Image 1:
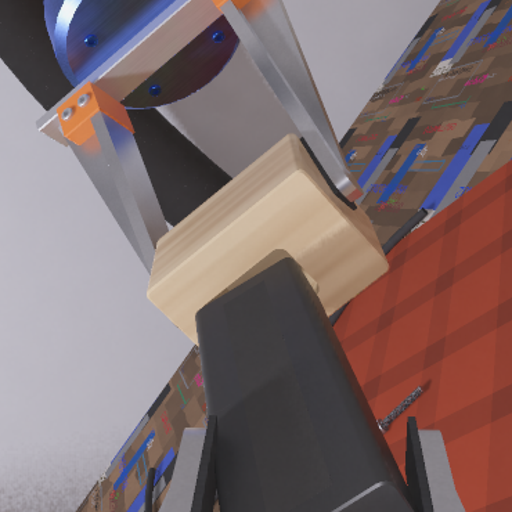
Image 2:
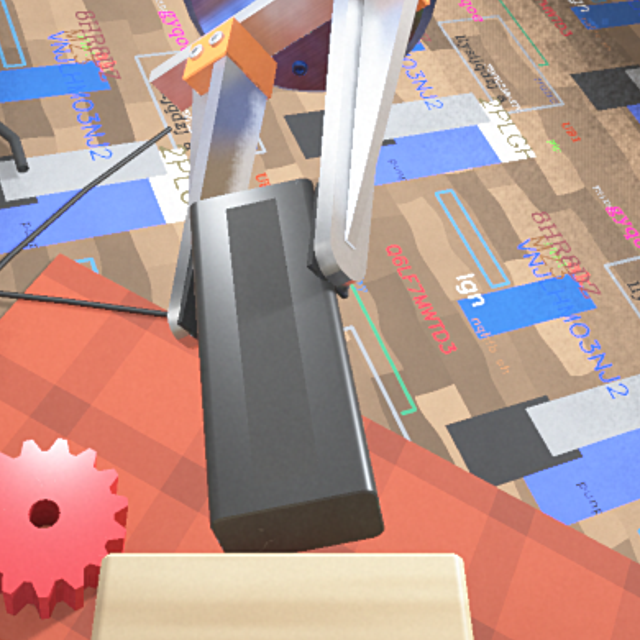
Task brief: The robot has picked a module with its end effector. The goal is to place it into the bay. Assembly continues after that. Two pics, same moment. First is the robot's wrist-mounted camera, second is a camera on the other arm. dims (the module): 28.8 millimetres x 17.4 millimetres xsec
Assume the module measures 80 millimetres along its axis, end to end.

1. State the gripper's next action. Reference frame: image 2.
Tilt the module's tail end 6 deg to the right, pivoting on its tip. Twist it 11 deg anticlockwise, as seen from its tail end. Move the module 2 mm to the right and 4 mm away from the viewer. Then slide it straight in.
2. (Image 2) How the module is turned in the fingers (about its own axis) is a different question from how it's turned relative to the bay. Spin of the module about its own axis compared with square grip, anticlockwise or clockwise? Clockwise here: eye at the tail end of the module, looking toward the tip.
anticlockwise
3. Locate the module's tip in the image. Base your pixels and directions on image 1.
(258, 309)
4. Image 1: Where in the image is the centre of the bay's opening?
(260, 300)
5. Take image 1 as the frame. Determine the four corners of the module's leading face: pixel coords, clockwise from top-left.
(190, 313), (291, 252), (323, 305), (226, 365)
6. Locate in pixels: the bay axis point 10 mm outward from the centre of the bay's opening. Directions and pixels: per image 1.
(261, 321)
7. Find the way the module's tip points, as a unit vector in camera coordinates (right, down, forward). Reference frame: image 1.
[-0.19, -0.24, 0.95]
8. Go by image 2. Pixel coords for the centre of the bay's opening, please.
(314, 607)
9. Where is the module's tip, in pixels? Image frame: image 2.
(299, 529)
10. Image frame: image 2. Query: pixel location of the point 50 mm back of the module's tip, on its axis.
(270, 313)
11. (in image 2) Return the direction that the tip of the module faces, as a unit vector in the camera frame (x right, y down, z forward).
[0.11, 0.74, -0.66]
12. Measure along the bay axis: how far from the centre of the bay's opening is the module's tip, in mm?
12 mm
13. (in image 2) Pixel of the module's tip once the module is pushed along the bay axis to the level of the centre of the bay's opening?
(300, 598)
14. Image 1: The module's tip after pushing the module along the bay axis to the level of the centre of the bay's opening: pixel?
(256, 285)
